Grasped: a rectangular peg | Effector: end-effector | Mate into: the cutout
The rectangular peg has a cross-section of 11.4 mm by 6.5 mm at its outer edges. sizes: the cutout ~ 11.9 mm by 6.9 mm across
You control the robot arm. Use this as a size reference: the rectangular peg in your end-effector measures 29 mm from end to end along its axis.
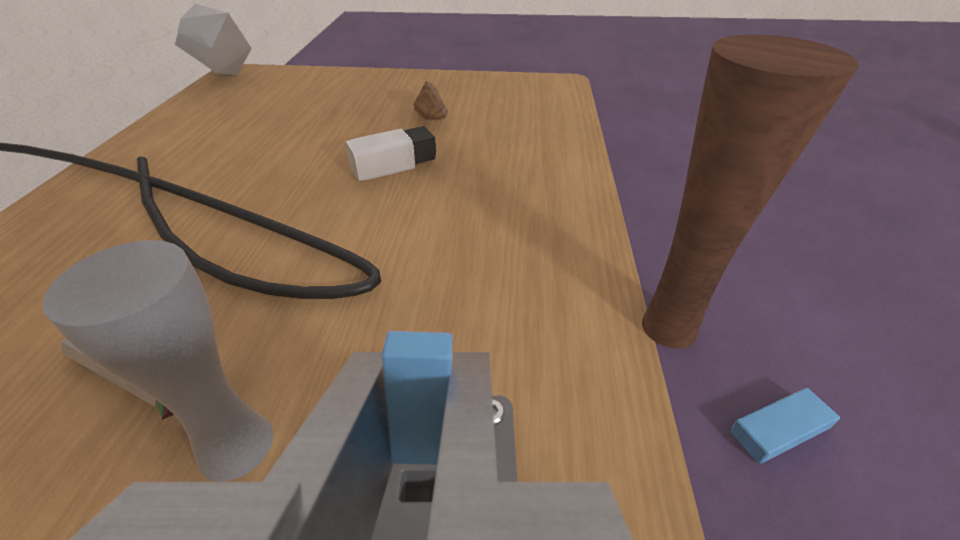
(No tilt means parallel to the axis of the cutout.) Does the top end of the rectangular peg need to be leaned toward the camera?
Yes
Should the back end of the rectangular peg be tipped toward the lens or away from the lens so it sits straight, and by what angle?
Toward the lens, 9°
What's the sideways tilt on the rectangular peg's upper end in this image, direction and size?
Right, 5°
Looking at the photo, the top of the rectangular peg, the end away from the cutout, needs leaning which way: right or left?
left
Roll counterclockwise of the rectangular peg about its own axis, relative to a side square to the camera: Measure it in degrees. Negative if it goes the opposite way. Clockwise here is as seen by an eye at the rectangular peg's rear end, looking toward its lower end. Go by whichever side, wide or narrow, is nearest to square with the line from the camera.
-7
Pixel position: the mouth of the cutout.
(426, 484)
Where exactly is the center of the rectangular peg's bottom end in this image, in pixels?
(421, 451)
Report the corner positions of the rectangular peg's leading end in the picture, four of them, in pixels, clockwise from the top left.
(397, 439), (448, 440), (447, 464), (393, 463)
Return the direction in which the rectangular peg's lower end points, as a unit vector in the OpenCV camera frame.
[-0.04, 0.85, 0.53]
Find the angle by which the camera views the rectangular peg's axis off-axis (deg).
36
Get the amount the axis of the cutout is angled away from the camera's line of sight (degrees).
24
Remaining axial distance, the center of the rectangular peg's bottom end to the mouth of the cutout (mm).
15.2 mm
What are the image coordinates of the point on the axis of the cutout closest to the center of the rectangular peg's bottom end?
(420, 452)
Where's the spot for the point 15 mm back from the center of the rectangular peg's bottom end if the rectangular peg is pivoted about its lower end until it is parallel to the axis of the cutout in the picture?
(415, 411)
